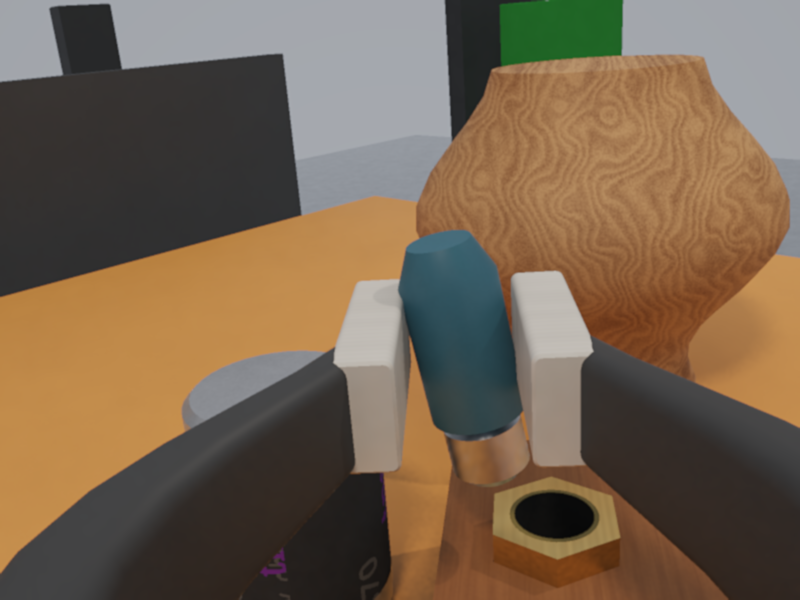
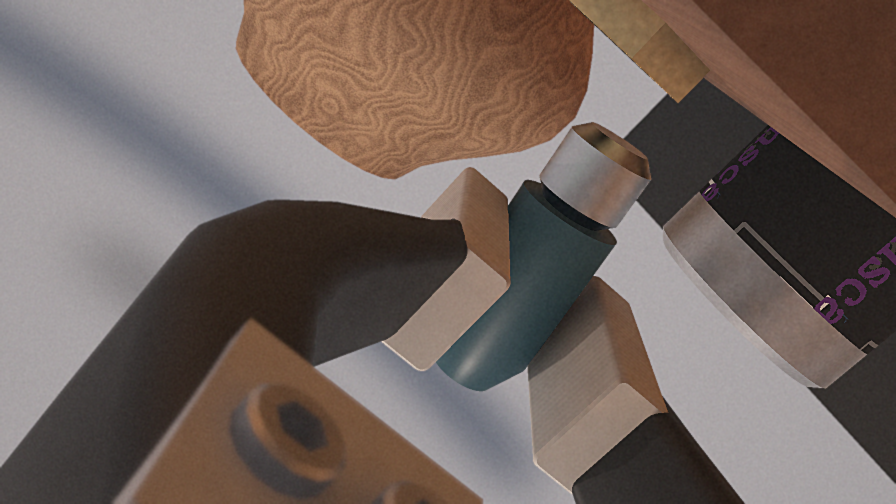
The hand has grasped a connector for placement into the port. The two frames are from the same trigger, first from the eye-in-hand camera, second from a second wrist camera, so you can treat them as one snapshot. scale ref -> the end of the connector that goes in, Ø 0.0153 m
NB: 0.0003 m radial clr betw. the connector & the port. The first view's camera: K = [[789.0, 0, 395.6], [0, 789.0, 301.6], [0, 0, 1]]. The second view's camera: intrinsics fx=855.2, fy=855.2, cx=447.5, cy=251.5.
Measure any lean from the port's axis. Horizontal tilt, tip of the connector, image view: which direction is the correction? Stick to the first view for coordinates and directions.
Left
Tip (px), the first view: [493, 471]
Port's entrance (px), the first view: [554, 514]
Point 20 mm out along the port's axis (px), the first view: [553, 426]
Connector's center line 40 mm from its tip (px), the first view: [448, 284]
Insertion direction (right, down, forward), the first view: [0.07, 0.94, 0.34]
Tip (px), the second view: [619, 140]
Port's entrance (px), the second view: [613, 42]
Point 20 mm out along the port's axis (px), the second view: [524, 137]
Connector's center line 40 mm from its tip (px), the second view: [486, 332]
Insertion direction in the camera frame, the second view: [0.66, -0.70, -0.29]
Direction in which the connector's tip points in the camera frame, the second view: [0.52, -0.80, -0.31]
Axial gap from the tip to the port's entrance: 0.010 m
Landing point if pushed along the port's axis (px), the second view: [666, 92]
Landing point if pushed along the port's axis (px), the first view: [494, 514]

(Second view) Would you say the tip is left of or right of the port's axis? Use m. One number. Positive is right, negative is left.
0.011

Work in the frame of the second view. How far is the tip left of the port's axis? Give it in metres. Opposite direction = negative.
-0.011
